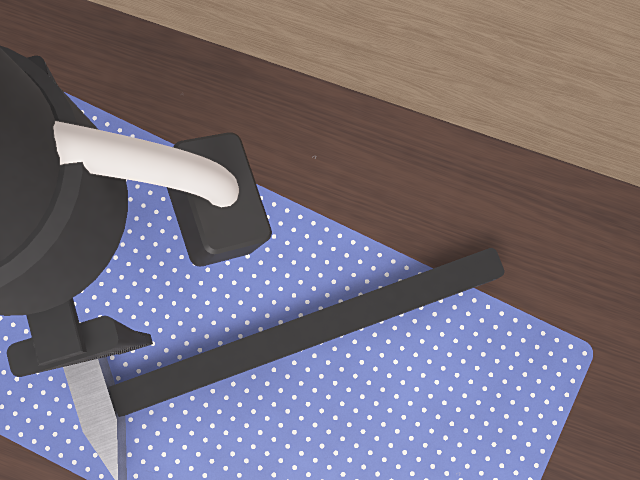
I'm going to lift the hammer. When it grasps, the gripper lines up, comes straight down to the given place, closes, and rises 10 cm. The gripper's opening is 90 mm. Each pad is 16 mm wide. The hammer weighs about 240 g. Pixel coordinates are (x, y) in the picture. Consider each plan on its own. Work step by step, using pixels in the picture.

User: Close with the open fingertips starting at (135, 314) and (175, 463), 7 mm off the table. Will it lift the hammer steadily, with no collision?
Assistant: Way in: clear.
The fingers overlap it by 8 mm from their tips.
Width at the pads: 18 mm
Once gripped, the pads press on it head-on.
Weight: about 240 g
Center of mass: (134, 390), 11 mm horizontally from the middle of where it's gripped
The pads can hold that.
Answer: Yes.

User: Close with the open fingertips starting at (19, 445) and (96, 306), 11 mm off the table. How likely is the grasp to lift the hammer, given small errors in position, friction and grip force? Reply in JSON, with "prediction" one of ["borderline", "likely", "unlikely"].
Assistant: Way in: clear.
The fingers overlap it by 9 mm from their tips.
They only catch its edge, so the first finger pushes it aside.
Answer: {"prediction": "unlikely"}

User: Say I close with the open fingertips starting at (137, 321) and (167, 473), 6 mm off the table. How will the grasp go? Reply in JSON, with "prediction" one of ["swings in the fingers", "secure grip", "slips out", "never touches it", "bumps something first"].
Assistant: Way in: clear.
The fingers overlap it by 9 mm from their tips.
Width at the pads: 19 mm
Once gripped, the pads press on it head-on.
Weight: about 240 g
Center of mass: (134, 390), 9 mm horizontally from the middle of where it's gripped
The pads can hold that.
Answer: {"prediction": "secure grip"}
